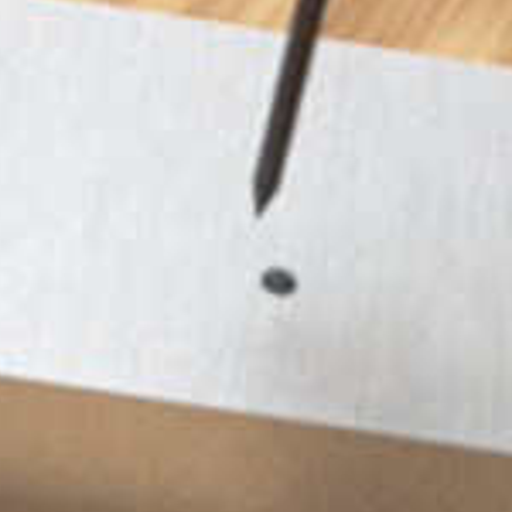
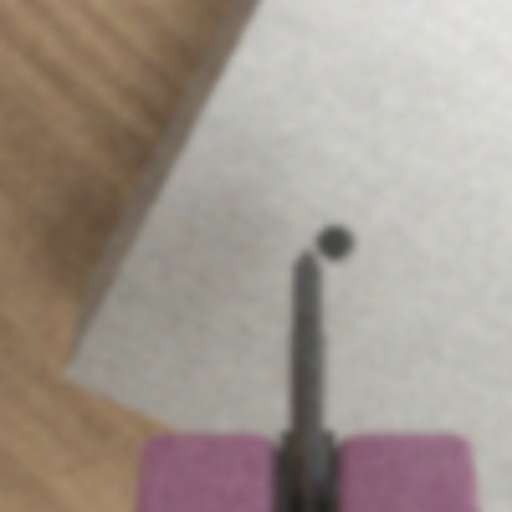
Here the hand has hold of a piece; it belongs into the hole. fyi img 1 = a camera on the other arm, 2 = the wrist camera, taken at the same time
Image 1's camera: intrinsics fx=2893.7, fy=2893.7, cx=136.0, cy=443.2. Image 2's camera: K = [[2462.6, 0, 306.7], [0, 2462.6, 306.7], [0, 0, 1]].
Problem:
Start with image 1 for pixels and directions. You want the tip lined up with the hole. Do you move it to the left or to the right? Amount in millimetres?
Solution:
Right, 3.1 mm
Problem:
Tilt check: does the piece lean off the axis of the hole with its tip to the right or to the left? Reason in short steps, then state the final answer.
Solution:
Tip at (257, 217)
20 mm back along its center line: (299, 51)
If it were straight, that would be at (287, 54)
The difference has a component of 11.2 px to the right
At about 11.63 px/mm, that's 11.2 / 11.63 = 1.0 mm
Its tail end leans asin(1.0 / 20) = 3° that way, so its tip points to the left
So: Left
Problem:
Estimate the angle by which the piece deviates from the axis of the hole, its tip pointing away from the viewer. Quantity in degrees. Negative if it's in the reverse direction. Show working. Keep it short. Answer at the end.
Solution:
Tip at (257, 217)
20 mm back along its center line: (299, 51)
If it were straight, that would be at (287, 54)
The difference has a component of 5.7 px away from the viewer
At about 7.77 px/mm, that's 5.7 / 7.77 = 0.7 mm
Its tail end leans asin(0.7 / 20) = 2° that way, so its tip points toward the viewer
So: -2
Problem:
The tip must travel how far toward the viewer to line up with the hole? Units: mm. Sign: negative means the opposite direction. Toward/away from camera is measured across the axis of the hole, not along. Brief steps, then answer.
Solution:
Image 1: tip at (257, 217), hole at (279, 280)
Image 2: tip at (307, 249), hole at (334, 245)
Let g be the gap along the axis, d the offset away from image 1's camera, and s the offset to the right in image 1
s ≈ -3.1 mm
In image 1 it looks 5.2 mm out along the axis: 0.7 g + 0.72 d + 0.01 s = 5.2
In image 2 it looks -2.4 mm across the axis (right is positive): 0.87 d - 0.5 s = -2.4
Solving: g = 12.1 mm, d = -4.5 mm
So: -4.5
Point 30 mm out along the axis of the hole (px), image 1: (324, 45)
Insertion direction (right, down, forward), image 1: [-0.10, 0.64, 0.76]
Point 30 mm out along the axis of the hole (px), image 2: (334, 387)
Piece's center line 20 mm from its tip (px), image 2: (307, 359)
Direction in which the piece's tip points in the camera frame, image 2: [0.00, -0.48, 0.88]
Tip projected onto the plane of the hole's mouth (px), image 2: (308, 197)
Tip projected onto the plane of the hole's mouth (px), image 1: (240, 309)
